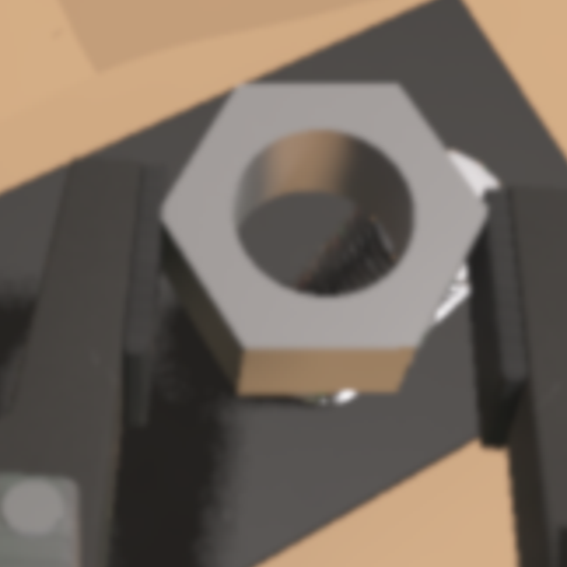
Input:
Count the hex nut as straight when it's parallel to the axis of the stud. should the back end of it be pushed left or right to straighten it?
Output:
right
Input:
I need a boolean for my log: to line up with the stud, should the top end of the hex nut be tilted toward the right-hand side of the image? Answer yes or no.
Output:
yes
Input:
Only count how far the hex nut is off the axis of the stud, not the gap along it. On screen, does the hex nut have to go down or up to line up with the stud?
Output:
Up
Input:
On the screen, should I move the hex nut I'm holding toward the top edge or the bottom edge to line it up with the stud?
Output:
top
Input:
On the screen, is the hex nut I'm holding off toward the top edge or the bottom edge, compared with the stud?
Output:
bottom
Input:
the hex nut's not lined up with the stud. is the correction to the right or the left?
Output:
to the right
